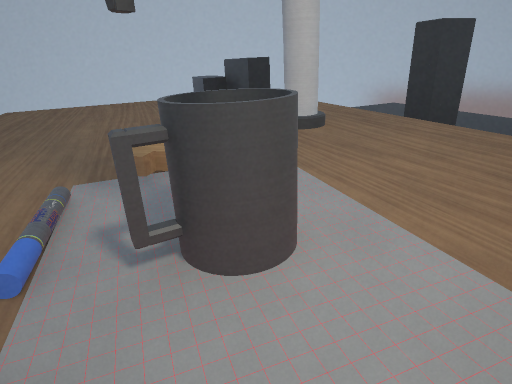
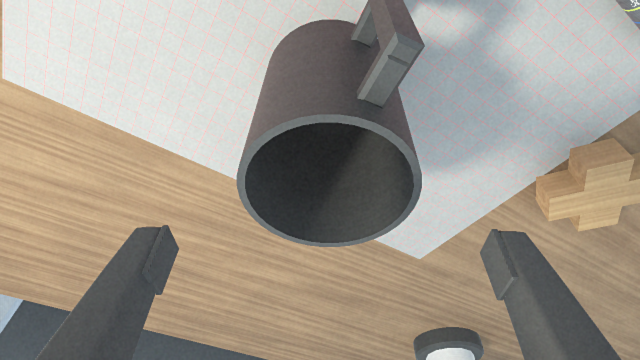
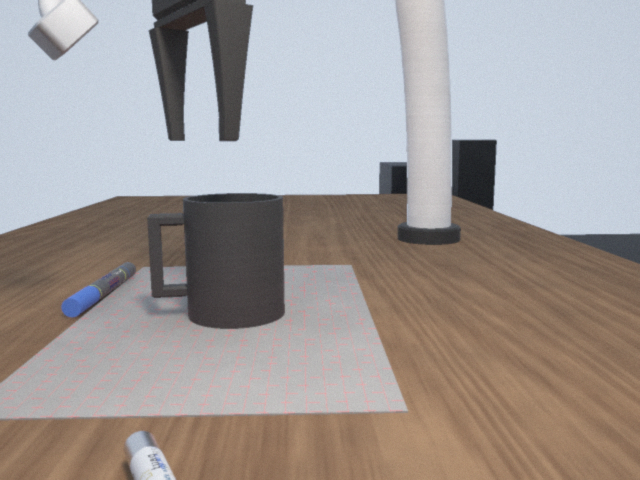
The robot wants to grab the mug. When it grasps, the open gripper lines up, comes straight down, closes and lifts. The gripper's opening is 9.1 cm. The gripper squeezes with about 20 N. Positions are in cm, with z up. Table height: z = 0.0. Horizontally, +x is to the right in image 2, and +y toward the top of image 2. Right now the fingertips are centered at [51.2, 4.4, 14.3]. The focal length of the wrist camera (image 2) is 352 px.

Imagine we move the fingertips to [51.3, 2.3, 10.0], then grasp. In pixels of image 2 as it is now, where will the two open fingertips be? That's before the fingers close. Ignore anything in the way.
[223, 185] and [438, 187]

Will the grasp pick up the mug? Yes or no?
No

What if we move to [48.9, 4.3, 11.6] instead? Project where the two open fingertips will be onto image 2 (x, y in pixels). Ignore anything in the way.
[137, 175] and [393, 178]

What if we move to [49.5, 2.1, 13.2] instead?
[156, 251] and [407, 254]
